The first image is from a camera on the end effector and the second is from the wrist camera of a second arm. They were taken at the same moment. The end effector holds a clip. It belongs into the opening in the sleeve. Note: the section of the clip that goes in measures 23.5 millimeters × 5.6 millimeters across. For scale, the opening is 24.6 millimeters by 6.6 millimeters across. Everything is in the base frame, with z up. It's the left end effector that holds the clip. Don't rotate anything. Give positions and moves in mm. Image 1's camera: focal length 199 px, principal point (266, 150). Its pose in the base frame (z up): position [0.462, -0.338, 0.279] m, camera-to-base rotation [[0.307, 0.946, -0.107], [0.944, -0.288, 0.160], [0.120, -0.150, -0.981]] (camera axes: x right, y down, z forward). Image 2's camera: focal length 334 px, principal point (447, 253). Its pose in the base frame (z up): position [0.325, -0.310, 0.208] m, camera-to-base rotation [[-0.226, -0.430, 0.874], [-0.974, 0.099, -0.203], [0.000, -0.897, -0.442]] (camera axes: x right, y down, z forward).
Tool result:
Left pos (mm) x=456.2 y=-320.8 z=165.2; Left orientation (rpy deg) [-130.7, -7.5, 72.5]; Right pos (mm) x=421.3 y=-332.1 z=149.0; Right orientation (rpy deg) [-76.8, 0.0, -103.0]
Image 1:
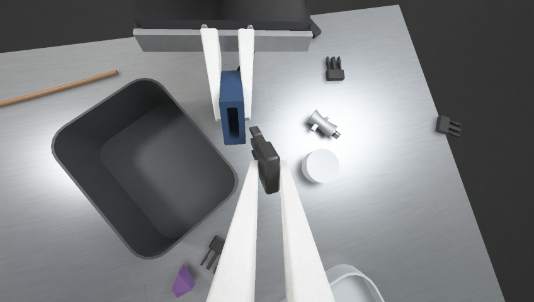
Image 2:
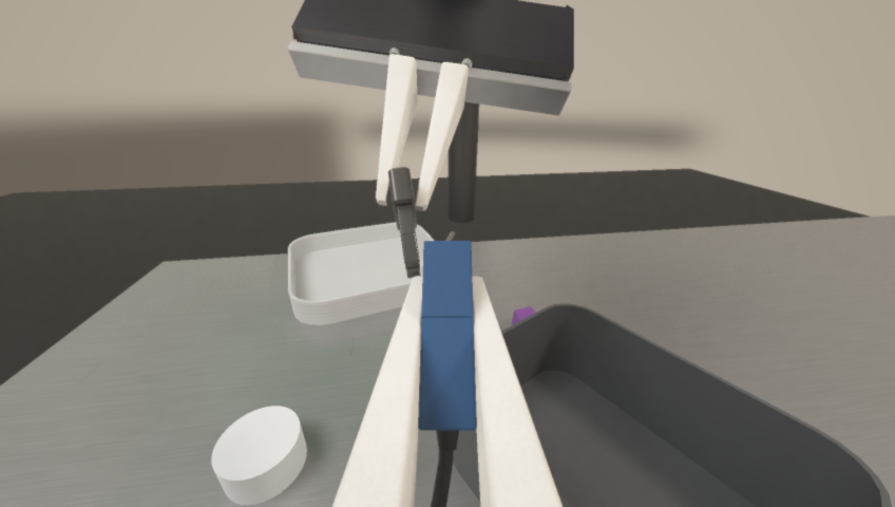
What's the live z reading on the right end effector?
149.0
